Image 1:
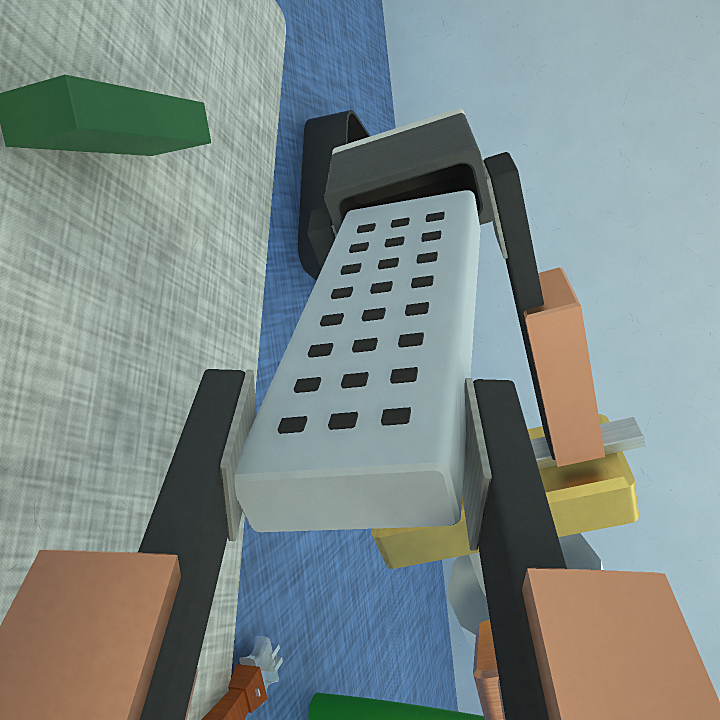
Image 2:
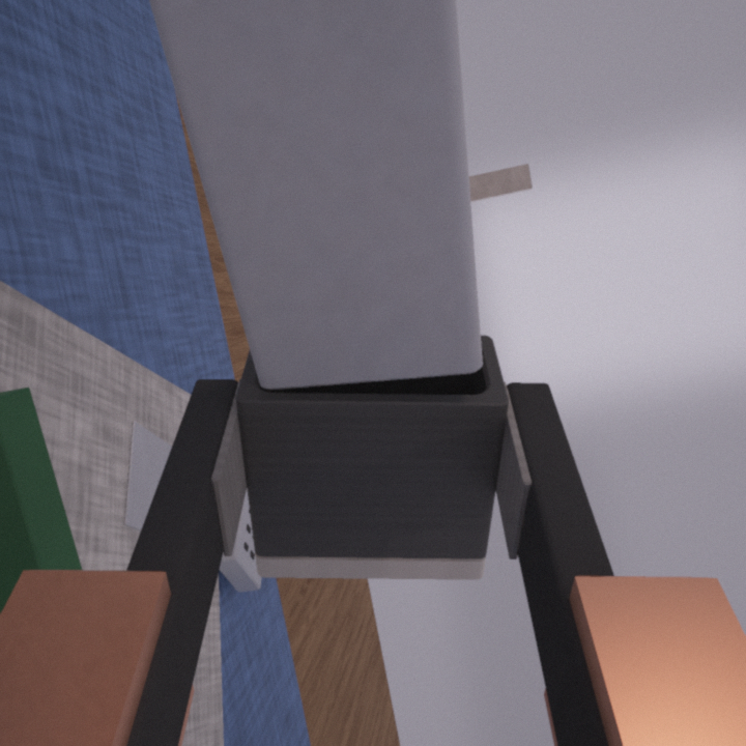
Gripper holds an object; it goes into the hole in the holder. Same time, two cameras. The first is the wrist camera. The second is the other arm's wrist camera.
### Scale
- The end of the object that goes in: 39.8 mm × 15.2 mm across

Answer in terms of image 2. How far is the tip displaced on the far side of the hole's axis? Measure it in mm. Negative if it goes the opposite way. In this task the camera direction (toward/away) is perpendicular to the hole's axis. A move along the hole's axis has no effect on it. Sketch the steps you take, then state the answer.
Image 2: tip at (371, 360), hole at (372, 365)
Image 1: tip at (412, 222), hole at (409, 208)
Let g be the gap along the axis, d the offset away from image 2's camera, and s the offset to the right in image 2
s ≈ -0.2 mm
In image 2 it looks 0.8 mm out along the axis: 0.84 g + 0.55 d = 0.8
In image 1 it looks 4.3 mm out along the axis: 0.37 g - 0.92 d - 0.16 s = 4.3
Solving: g = 3.2 mm, d = -3.4 mm
So: -3.4
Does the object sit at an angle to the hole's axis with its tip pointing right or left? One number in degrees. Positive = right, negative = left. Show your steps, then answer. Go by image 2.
Tip at (371, 360)
50 mm back along its center line: (320, 72)
If it were straight, that would be at (374, 68)
The difference has a component of 54.3 px left
At about 6.96 px/mm, that's 54.3 / 6.96 = 7.8 mm
Its rear end leans asin(7.8 / 50) = 9° that way, so its tip points right
So: +9
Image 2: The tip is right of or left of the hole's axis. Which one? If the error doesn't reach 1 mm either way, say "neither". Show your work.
Tip at (371, 360), hole at (372, 365)
Gap along the axis ≈ 3.1 mm
Pushed straight in, it lands at (371, 375)
Its miss has a component of 0.9 px left
Scale that way ≈ 5.32 px/mm
Offset = 0.9 / 5.32 = 0.2 mm
So: neither
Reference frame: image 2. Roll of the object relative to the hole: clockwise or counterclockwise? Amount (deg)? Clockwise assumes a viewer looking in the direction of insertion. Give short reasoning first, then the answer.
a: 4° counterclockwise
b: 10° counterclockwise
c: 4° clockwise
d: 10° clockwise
Across its tip, its midline runs from (271, 369) to (475, 351)
Matched to the hole, that would run from (270, 373) to (475, 348)
So it's rolled about 4° clockwise
So: c
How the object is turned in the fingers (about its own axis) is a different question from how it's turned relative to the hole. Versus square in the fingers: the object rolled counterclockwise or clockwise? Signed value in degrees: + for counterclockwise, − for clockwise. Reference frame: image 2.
+16
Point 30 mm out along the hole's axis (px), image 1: (414, 249)
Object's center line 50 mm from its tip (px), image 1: (390, 308)
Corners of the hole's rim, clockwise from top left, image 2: (268, 340), (477, 342), (489, 393), (255, 390)
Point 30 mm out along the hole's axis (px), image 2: (374, 214)
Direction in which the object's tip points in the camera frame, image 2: [0.15, 0.82, 0.55]
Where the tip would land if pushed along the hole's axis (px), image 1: (412, 218)
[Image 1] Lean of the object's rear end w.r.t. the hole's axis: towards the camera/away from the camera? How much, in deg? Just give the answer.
Away, 1°
